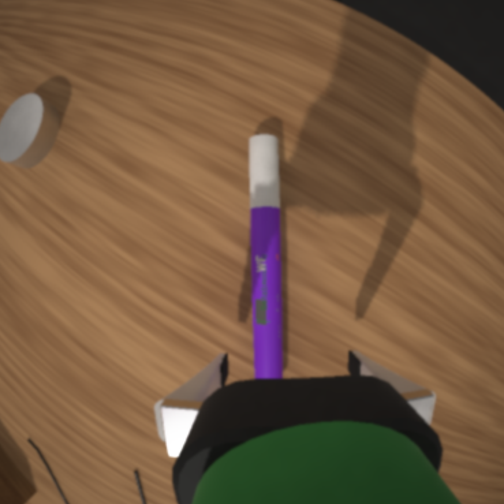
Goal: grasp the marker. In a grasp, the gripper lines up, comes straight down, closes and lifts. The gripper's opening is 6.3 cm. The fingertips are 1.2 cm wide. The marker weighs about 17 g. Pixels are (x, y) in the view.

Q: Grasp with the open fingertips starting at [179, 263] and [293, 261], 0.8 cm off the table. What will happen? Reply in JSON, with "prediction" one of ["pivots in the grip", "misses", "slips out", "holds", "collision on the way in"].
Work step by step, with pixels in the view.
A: Way in: clear.
The fingers overlap it by 0.8 cm from their tips.
Width at the pads: 1.5 cm
Once gripped, the pads press on it head-on.
Weight: about 17 g
Center of mass: [266, 263], 0.1 cm horizontally from the middle of where it's gripped
The pads can hold that.
Answer: {"prediction": "holds"}
